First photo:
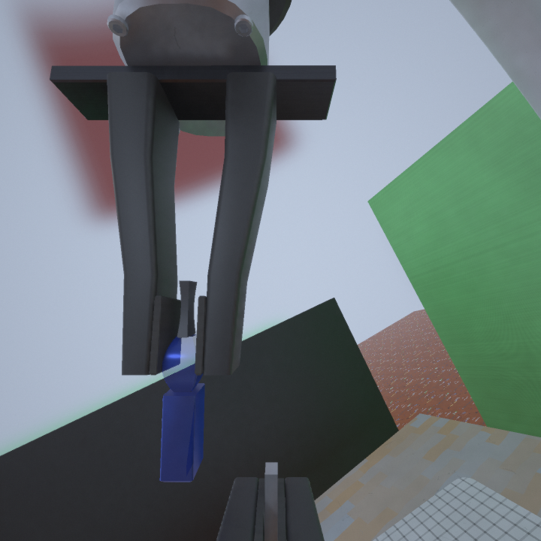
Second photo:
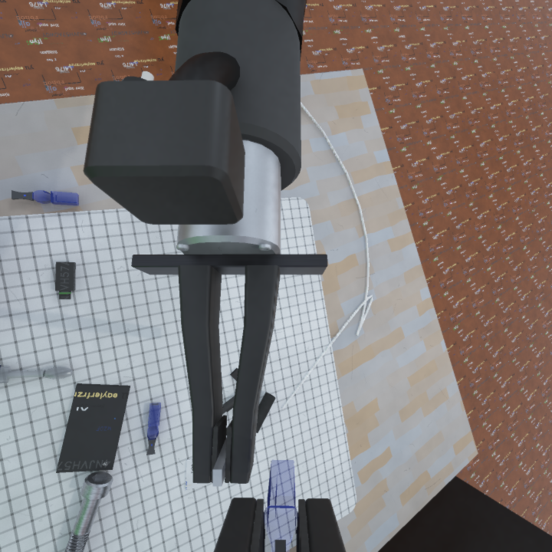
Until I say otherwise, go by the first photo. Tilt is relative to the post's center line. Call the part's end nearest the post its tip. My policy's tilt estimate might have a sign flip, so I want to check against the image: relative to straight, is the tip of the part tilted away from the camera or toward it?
The tip is tilted away from the camera.

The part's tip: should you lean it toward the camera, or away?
toward

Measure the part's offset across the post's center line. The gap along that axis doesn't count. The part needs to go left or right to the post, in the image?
Right
